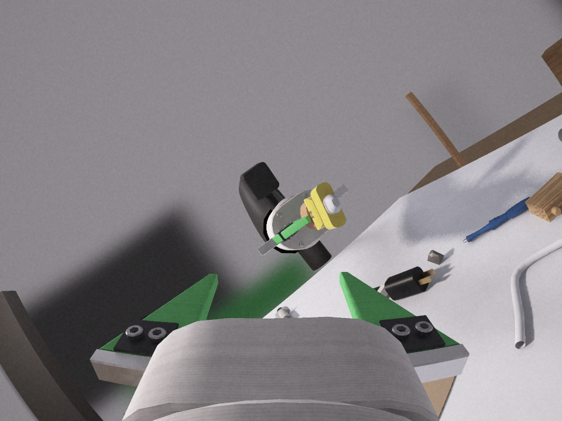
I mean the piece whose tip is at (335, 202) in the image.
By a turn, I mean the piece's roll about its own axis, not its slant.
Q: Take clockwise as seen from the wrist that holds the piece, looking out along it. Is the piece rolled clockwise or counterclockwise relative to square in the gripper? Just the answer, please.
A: counterclockwise
